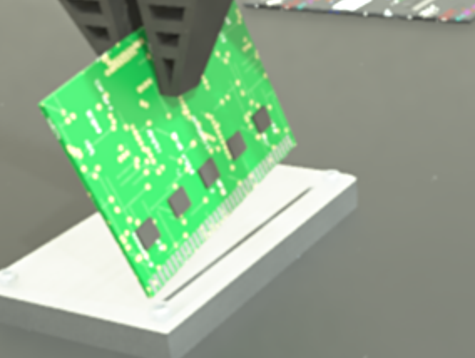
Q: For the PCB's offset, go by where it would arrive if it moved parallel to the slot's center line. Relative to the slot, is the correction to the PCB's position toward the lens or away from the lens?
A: Away from the lens
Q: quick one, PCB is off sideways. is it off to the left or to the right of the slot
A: to the left
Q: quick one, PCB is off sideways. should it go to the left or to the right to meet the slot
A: to the right
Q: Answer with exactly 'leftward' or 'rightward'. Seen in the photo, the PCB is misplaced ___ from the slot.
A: leftward
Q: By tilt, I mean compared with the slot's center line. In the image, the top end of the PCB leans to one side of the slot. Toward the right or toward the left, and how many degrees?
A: Toward the left, 18°
